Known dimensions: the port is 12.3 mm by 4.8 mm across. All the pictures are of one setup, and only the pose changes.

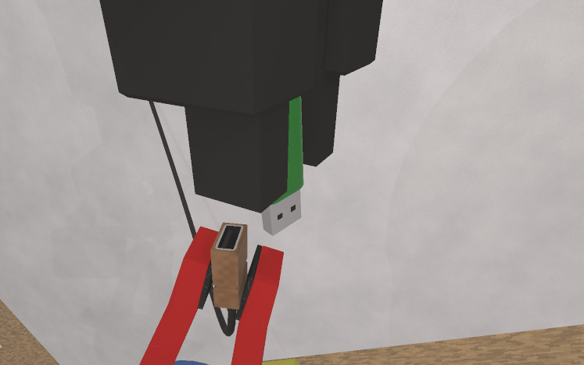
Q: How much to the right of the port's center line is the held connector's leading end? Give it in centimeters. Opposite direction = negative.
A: 1.6

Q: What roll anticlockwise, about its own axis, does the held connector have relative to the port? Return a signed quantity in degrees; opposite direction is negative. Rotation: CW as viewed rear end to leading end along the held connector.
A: -42

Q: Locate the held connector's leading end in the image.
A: (282, 223)

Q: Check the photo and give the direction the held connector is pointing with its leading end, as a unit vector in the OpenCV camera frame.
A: [0.08, 0.77, 0.63]

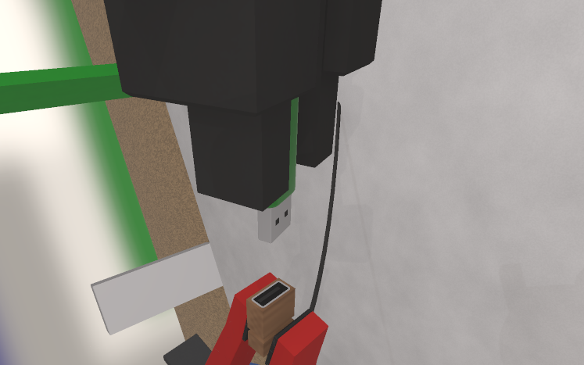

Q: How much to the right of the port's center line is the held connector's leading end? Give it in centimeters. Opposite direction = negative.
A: 0.1

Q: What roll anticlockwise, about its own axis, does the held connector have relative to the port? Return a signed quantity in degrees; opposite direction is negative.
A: 15

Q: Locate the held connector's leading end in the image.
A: (274, 232)

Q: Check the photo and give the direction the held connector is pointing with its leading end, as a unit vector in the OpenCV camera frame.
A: [0.00, 0.85, 0.52]

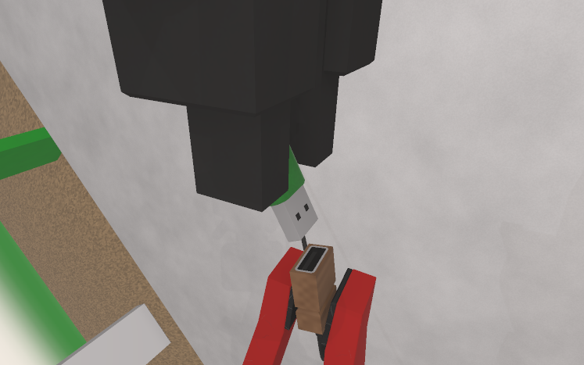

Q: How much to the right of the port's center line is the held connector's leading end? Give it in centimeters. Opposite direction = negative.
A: -0.1

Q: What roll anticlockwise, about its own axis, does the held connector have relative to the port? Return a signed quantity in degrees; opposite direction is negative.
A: -4

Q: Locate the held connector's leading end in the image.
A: (303, 230)

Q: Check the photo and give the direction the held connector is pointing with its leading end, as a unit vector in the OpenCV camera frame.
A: [0.42, 0.85, 0.31]
